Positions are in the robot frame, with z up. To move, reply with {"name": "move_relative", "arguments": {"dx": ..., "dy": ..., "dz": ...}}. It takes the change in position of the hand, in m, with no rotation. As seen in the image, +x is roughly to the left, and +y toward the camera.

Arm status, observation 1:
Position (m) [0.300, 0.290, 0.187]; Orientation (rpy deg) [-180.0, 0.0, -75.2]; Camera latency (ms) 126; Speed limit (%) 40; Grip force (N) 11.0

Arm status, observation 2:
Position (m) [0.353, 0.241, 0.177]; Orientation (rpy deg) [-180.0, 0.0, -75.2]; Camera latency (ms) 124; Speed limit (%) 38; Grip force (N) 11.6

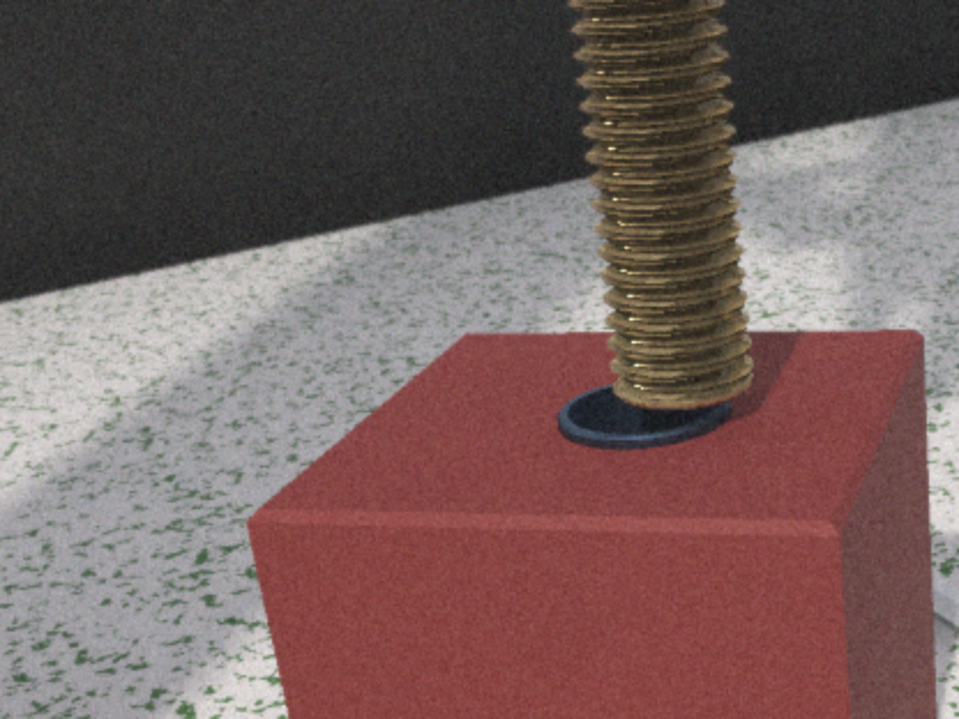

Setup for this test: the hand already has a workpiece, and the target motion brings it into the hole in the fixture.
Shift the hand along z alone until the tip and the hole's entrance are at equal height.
{"name": "move_relative", "arguments": {"dx": 0.000, "dy": 0.000, "dz": -0.003}}

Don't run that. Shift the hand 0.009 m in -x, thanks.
{"name": "move_relative", "arguments": {"dx": -0.009, "dy": 0.000, "dz": 0.000}}
